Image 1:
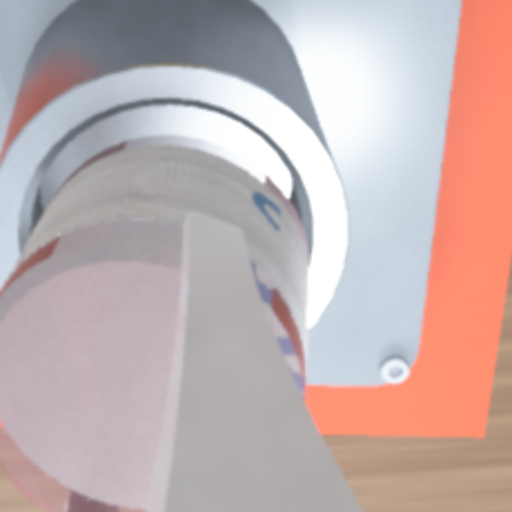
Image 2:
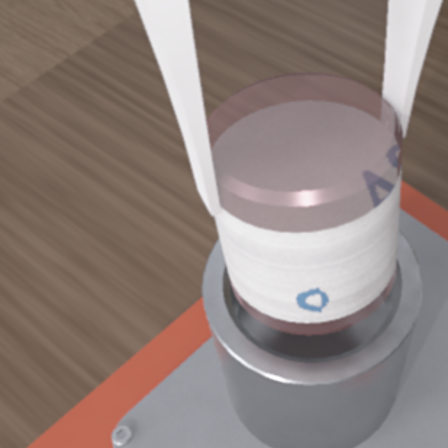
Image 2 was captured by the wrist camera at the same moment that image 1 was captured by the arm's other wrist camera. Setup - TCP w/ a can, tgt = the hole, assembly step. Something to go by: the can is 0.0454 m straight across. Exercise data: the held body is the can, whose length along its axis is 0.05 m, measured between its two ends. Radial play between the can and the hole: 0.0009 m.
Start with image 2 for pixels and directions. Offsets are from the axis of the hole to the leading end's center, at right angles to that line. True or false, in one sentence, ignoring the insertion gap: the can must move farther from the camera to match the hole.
True, it must move farther from the camera.
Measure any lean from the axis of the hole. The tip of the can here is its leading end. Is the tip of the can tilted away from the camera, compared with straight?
No
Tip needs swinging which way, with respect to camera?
Away from the camera.
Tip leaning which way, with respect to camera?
Toward the camera.
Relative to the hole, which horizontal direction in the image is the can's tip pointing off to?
Right
